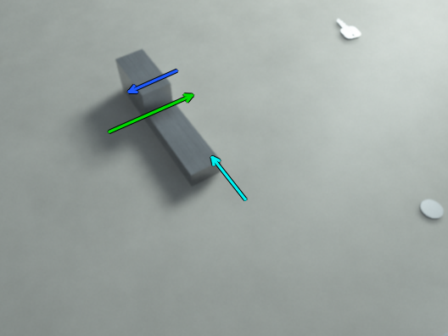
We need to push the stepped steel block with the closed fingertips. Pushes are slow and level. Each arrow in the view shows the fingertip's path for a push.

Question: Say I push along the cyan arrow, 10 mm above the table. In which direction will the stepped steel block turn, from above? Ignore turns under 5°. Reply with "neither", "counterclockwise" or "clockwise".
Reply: neither
